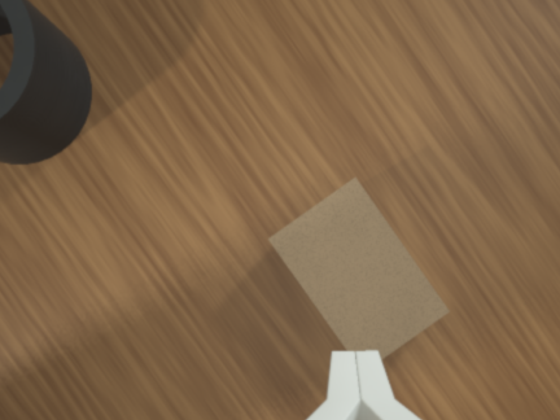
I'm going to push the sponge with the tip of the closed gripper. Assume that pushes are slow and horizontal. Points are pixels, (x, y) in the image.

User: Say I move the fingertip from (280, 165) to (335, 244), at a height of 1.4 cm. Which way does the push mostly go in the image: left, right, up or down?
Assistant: down

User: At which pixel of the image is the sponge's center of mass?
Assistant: (357, 275)

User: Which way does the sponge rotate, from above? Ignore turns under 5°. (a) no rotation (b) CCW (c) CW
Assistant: a
